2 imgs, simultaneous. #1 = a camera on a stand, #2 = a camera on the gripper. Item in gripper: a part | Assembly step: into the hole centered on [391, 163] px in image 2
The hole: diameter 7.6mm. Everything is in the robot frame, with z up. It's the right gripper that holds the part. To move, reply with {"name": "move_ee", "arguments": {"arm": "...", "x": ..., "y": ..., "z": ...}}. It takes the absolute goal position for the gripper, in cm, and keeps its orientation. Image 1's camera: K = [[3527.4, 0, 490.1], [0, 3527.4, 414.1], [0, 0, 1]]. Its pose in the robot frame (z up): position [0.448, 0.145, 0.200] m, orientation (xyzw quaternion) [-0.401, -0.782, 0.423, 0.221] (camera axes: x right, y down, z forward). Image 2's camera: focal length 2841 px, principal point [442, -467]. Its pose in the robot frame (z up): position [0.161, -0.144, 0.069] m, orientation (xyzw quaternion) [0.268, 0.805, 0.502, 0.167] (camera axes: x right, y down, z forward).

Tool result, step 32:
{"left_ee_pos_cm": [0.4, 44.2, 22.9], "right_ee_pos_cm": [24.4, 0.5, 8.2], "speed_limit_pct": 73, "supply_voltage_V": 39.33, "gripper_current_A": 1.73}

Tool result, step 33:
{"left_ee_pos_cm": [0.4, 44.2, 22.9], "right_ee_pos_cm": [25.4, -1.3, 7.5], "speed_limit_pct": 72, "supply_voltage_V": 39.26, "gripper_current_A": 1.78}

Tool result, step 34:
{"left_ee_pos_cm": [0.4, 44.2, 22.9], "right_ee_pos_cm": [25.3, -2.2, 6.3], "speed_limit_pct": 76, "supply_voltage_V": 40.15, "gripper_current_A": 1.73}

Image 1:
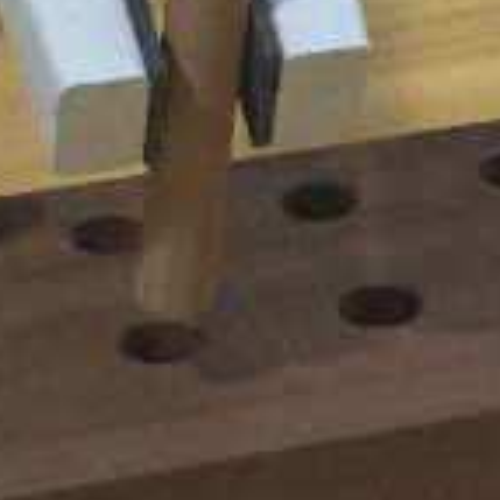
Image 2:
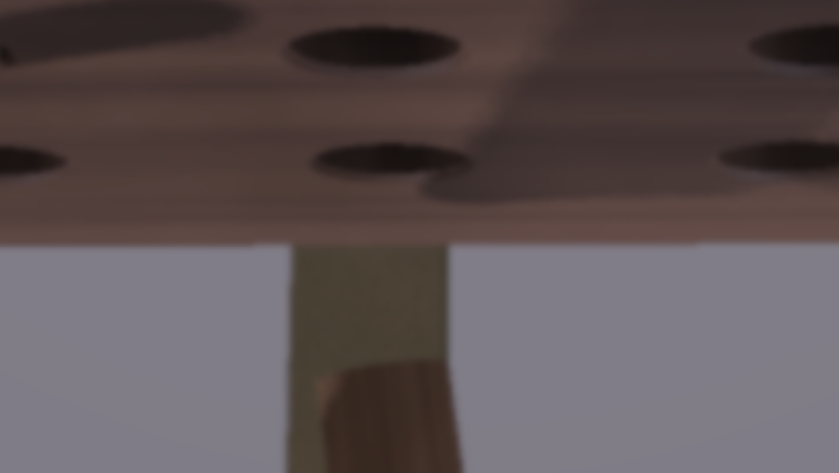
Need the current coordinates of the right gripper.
[25.3, -2.2, 6.3]

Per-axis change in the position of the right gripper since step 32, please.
[0.9, -2.7, -1.9]

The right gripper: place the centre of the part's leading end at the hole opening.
{"name": "move_ee", "arguments": {"arm": "right", "x": 24.8, "y": -2.8, "z": 5.4}}

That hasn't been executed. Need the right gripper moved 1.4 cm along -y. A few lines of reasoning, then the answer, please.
Now at [25.3, -2.2, 6.3]
Move by [0.0, -1.4, 0.0]
x: 25.3 + 0.0 = 25.3
y: -2.2 - 1.4 = -3.6
z: 6.3 + 0.0 = 6.3
Final answer: {"name": "move_ee", "arguments": {"arm": "right", "x": 25.3, "y": -3.6, "z": 6.3}}
